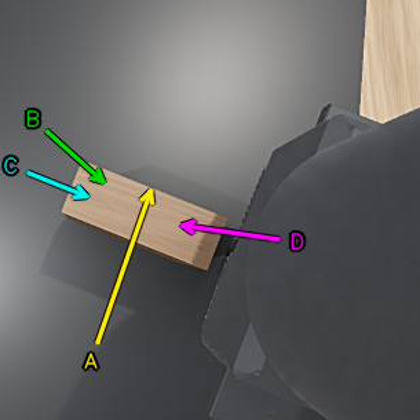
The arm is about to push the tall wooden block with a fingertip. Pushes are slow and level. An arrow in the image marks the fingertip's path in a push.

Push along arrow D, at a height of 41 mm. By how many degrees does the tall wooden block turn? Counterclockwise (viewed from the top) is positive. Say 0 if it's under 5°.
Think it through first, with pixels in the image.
The push goes from (278, 239) to (182, 225).
In the image, it goes mostly left.
The center of mass is at (138, 220).
The push's line passes through the center of mass.
Pushing left, through the center of mass, slides it with almost no turn.
Answer: 0
